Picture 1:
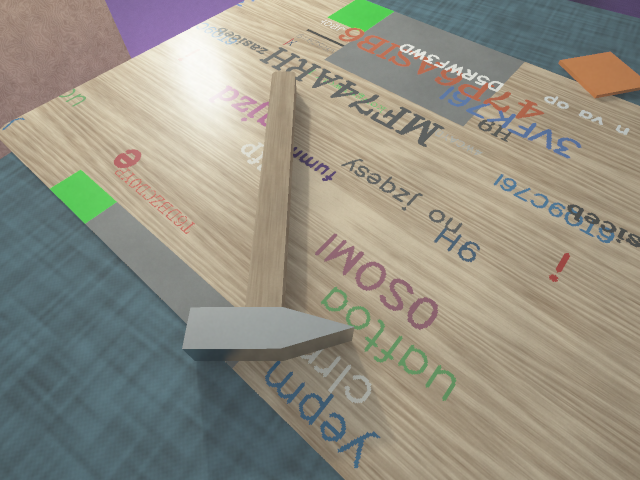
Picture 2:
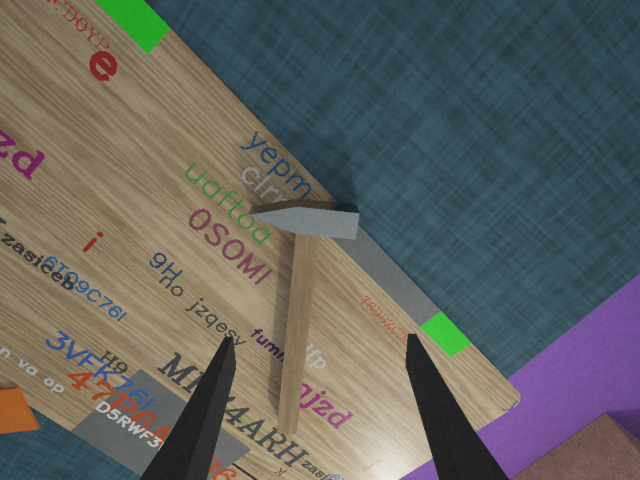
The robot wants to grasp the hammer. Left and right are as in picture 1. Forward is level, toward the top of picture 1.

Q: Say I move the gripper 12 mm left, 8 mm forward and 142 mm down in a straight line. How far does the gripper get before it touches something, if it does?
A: All the way
